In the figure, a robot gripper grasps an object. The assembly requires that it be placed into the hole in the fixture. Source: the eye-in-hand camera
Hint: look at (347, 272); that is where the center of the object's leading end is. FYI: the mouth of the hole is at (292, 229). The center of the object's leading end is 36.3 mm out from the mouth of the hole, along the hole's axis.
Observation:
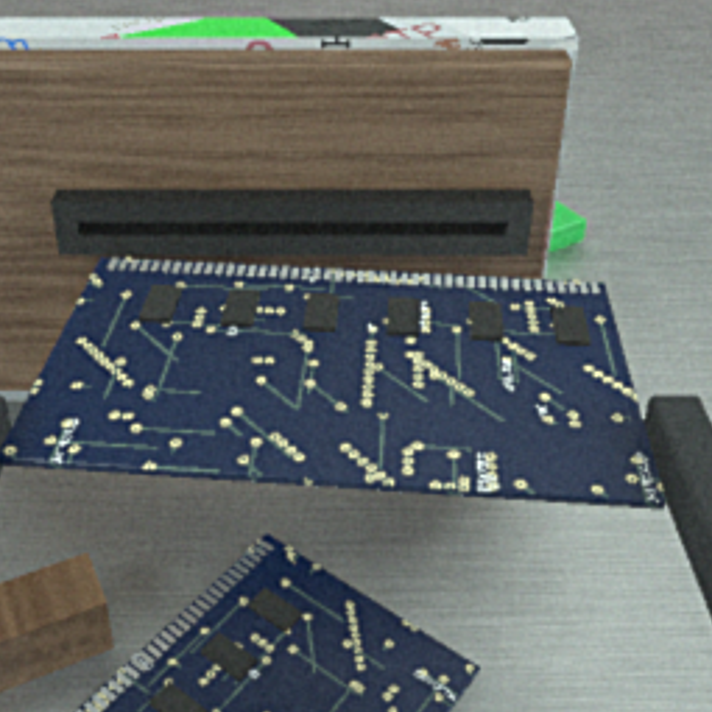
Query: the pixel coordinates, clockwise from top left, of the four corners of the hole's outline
(79, 222), (505, 222), (504, 236), (81, 236)
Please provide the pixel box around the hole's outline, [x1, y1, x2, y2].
[79, 222, 505, 236]
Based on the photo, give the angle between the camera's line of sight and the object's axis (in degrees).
32
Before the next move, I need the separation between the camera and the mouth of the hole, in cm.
22.7 cm
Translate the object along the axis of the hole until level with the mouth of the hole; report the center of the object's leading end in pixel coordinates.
(343, 178)
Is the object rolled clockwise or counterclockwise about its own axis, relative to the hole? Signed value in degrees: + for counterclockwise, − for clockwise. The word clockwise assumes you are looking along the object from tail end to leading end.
0
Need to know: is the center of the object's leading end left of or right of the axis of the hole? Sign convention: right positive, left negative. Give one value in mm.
11
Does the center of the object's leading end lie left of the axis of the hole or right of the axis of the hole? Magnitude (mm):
11 mm right
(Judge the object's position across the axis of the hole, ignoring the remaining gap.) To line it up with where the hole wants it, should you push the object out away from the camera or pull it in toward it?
Push out
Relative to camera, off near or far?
Near
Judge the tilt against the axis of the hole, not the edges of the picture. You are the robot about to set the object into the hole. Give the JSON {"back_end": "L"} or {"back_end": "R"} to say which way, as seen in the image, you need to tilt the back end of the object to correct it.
{"back_end": "R"}
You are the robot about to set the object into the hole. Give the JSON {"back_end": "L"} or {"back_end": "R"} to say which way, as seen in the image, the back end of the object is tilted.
{"back_end": "L"}
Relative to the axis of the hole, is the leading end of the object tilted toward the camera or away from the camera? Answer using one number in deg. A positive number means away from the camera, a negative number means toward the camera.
2
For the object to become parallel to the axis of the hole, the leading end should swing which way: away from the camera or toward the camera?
toward
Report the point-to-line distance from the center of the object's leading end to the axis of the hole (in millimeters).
17
